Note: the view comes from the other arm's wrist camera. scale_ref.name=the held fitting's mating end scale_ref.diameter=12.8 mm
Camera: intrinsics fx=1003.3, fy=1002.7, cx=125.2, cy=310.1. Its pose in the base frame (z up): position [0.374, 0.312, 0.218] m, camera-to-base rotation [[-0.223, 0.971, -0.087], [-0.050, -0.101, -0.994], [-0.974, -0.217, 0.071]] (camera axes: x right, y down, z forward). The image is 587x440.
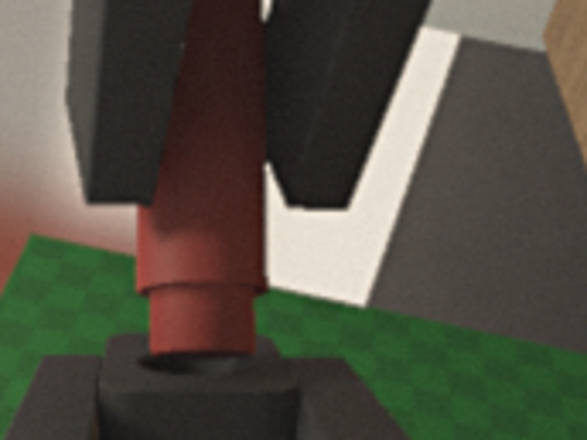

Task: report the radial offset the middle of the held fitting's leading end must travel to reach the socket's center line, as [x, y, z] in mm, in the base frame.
[-1.1, -4.8, 1.6]

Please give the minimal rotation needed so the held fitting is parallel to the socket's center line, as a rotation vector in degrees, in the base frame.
[-4, -1, -19]

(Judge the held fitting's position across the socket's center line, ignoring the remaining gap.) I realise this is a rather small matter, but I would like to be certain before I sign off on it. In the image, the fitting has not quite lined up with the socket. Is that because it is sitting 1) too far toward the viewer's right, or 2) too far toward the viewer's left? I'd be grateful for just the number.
1

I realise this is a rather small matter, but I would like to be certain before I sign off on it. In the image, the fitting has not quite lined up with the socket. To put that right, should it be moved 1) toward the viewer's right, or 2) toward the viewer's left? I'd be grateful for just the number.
2

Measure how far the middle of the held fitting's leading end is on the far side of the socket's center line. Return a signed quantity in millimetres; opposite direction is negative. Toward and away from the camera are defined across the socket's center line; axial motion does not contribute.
-5.0

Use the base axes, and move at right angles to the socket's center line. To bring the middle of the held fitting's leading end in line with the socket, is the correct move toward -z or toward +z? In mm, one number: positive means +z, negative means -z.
1.6

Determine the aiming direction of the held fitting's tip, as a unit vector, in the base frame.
[0.97, 0.05, -0.22]

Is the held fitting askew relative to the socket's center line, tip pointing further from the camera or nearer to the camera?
nearer

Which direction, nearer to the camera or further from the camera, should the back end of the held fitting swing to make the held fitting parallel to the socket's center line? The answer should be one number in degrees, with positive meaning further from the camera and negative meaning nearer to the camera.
-19

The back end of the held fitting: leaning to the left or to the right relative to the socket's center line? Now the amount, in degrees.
left, 1 degree

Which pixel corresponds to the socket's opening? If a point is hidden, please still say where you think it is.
[191, 362]

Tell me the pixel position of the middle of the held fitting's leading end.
[203, 354]

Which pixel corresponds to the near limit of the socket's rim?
[191, 374]

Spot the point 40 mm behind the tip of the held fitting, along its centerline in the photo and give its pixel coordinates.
[201, 43]

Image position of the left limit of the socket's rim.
[140, 361]

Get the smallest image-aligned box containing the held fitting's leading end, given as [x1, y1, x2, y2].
[153, 349, 253, 359]

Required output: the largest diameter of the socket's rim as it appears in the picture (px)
102 px

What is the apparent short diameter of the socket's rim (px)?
24 px

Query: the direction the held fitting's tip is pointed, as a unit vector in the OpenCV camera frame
[-0.01, 0.99, -0.15]

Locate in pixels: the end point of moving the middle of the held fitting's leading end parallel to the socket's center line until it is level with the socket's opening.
[202, 371]
